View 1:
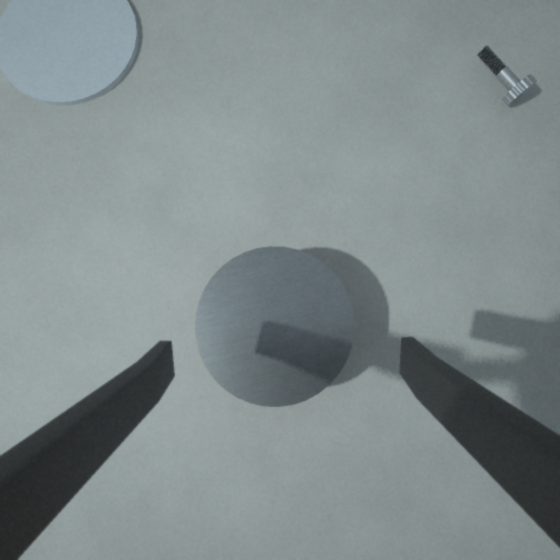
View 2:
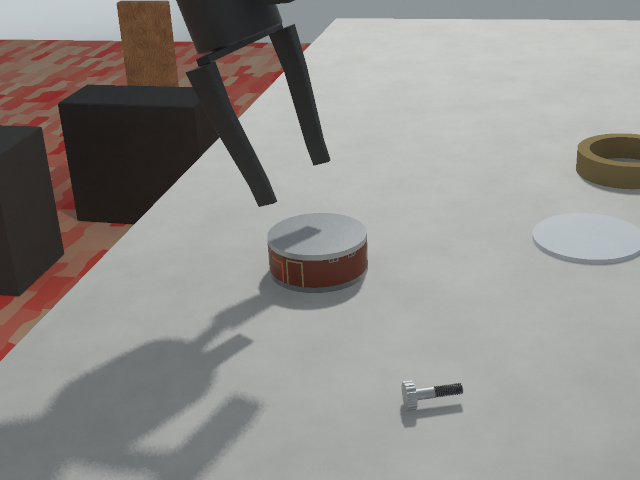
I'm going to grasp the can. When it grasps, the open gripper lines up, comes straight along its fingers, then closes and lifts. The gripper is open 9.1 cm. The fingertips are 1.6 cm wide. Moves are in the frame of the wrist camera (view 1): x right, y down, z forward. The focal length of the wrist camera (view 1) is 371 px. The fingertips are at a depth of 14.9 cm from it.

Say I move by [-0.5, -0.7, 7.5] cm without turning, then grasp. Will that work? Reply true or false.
true

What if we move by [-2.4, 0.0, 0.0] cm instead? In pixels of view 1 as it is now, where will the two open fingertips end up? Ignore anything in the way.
[114, 359] and [340, 355]

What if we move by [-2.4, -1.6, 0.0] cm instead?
[114, 318] and [340, 315]

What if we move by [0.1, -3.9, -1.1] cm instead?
[166, 261] and [411, 257]

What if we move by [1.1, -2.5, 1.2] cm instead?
[207, 296] and [417, 292]

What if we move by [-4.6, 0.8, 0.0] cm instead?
[59, 378] and [284, 375]

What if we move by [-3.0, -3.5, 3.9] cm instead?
[137, 274] and [316, 271]

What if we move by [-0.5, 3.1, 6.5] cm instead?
[196, 388] and [354, 386]

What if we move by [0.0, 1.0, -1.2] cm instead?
[164, 392] and [410, 389]
